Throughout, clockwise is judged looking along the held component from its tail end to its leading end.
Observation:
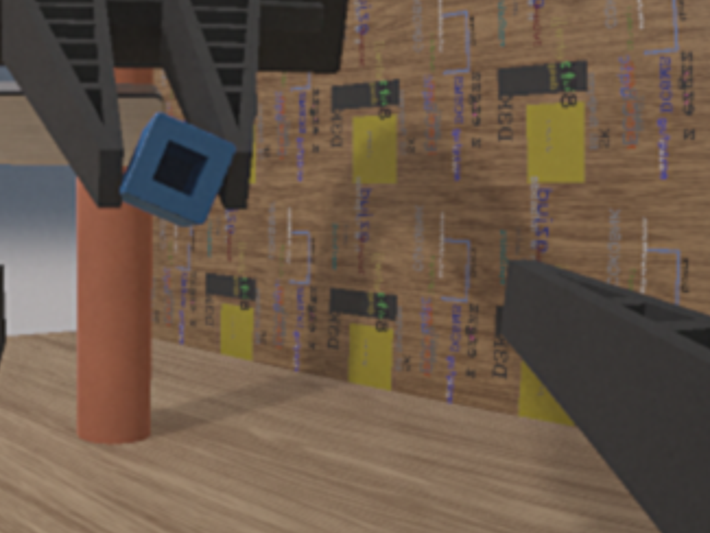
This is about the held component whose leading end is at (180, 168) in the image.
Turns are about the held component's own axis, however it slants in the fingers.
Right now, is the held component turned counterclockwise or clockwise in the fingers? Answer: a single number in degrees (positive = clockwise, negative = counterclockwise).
-23
